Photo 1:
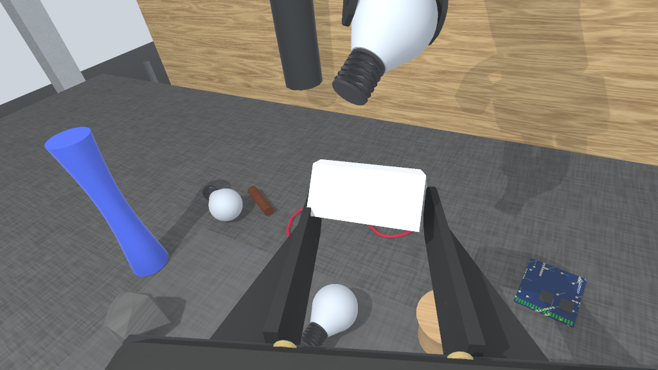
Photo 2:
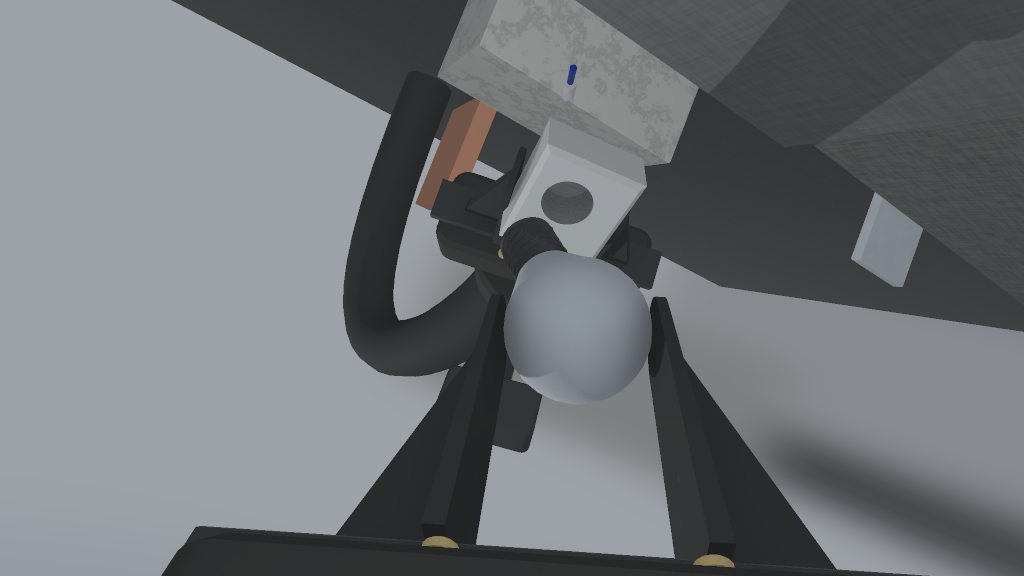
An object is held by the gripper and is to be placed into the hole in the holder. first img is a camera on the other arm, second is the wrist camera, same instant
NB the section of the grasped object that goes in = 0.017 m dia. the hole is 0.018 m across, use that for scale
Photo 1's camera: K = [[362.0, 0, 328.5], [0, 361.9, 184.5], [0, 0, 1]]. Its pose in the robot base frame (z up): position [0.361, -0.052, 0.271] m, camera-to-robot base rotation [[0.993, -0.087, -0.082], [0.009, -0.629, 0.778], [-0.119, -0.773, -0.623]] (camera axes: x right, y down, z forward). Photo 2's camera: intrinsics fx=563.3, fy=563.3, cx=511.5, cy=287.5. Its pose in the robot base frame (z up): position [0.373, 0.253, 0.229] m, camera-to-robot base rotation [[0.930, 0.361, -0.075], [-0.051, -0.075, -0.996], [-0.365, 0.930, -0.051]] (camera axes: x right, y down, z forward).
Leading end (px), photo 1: (348, 94)
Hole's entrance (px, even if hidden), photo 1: (371, 172)
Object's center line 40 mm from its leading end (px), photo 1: (395, 17)
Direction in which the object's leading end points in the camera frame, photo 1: [-0.51, 0.85, -0.13]
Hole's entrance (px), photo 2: (567, 203)
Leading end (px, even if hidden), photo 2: (526, 239)
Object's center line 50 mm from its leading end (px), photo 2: (596, 364)
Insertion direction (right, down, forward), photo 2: [0.09, -0.69, 0.72]
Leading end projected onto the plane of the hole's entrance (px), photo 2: (533, 180)
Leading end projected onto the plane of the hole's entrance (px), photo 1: (337, 169)
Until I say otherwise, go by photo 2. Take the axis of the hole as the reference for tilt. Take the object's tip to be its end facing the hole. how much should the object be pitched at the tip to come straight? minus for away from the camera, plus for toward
+2°
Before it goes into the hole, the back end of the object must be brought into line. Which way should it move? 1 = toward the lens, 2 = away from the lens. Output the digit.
2
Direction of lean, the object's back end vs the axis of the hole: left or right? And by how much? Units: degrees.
Right, 23°
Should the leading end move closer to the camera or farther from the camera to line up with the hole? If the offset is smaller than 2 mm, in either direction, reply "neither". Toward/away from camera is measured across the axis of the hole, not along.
Farther
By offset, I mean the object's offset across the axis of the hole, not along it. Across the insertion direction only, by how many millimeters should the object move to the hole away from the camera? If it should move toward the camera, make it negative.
+9 mm
